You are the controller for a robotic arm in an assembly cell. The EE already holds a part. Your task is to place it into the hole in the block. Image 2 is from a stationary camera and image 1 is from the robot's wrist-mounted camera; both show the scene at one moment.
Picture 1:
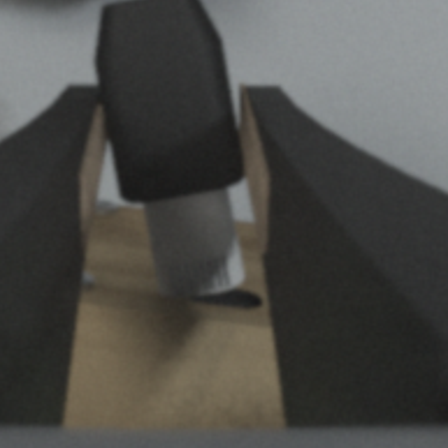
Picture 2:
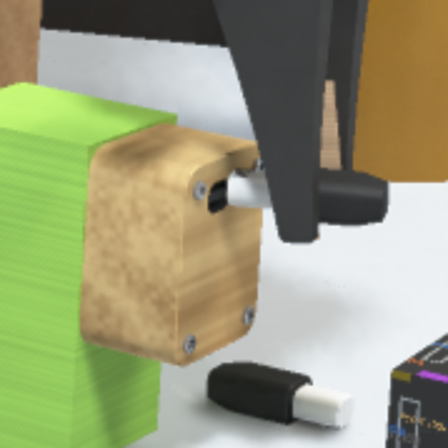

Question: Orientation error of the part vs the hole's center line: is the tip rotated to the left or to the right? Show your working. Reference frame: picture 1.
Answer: Tip at (202, 284)
30 mm back along its center line: (155, 34)
If it were straight, that would be at (235, 31)
The difference has a component of 78.7 px to the left
At about 8.7 px/mm, that's 78.7 / 8.7 = 9.0 mm
Its tail end leans asin(9.0 / 30) = 17° that way, so its tip points to the right
So: Right

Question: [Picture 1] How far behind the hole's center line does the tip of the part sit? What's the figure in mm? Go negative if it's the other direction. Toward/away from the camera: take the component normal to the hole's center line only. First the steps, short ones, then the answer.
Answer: Picture 1: tip at (202, 284), hole at (220, 295)
Picture 2: tip at (231, 187), hole at (219, 196)
Let g be the gap along the axis, d the offset away from picture 1's camera, and s the offset to the right in picture 1
s ≈ -2.3 mm
In picture 1 it looks 0.9 mm out along the axis: 0.95 g + 0.32 d = 0.9
In picture 2 it looks -2.5 mm across the axis (down is positive): 0.97 d + 0.24 s = -2.5
Solving: g = 1.6 mm, d = -2.0 mm
So: -2.0

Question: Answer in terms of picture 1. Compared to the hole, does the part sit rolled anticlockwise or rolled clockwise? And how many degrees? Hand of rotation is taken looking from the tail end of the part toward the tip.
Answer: 2° anticlockwise

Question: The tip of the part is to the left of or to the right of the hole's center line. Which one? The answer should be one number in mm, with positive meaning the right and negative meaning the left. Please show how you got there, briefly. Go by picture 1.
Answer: Tip at (202, 284), hole at (220, 295)
Gap along the axis ≈ 1.6 mm
Pushed straight in, it lands at (200, 298)
Its miss has a component of 19.3 px to the left
Scale that way ≈ 8.52 px/mm
Offset = 19.3 / 8.52 = 2.3 mm
So: -2.3
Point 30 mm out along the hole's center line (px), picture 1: (253, 47)
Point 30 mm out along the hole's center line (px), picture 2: (340, 223)
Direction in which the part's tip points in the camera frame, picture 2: [-0.96, -0.06, 0.27]
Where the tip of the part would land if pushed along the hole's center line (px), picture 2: (224, 185)
